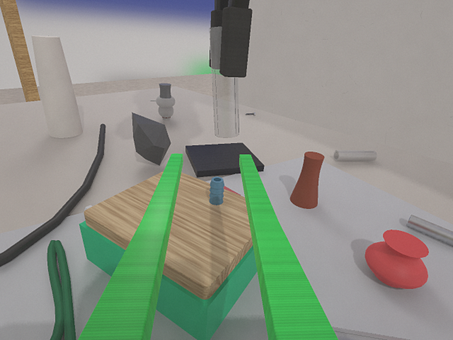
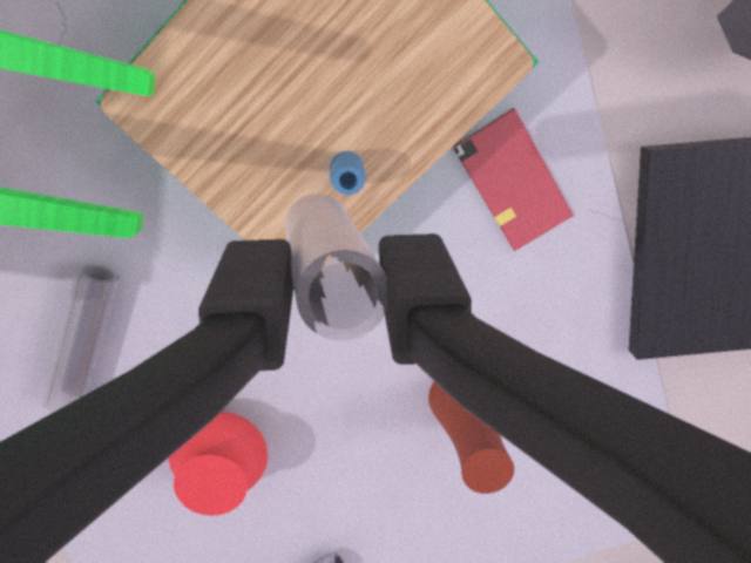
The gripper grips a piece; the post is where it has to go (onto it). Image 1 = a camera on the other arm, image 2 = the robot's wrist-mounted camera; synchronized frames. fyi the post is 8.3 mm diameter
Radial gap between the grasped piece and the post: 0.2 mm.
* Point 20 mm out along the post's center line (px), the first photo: (219, 145)
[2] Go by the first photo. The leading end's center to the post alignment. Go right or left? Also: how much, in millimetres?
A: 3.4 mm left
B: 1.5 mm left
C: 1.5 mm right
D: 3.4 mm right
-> A
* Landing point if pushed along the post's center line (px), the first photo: (223, 185)
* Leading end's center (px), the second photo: (316, 225)
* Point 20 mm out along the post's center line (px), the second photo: (350, 203)
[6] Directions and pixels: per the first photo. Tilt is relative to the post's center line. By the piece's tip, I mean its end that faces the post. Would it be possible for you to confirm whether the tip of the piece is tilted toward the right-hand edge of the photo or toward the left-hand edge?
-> It is tilted toward the right-hand edge.
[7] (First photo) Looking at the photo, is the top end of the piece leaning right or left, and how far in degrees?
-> Left, 6°
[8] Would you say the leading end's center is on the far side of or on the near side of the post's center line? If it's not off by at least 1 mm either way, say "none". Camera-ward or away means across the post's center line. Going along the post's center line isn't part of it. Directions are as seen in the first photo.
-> Near side
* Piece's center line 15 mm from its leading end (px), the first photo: (225, 102)
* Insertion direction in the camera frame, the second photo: [-0.06, -0.35, 0.93]
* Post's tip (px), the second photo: (348, 180)
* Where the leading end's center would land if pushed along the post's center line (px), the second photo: (319, 189)
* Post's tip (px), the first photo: (217, 179)
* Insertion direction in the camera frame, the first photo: [-0.07, 0.89, 0.46]
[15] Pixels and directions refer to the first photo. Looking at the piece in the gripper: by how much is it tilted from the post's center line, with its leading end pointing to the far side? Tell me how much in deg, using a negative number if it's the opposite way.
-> -4
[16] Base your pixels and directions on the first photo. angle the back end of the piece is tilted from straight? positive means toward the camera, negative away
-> -4°
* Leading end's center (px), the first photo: (227, 134)
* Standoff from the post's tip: 28.3 mm
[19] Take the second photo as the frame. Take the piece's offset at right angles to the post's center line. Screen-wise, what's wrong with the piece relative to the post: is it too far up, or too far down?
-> It's too far down on the screen.
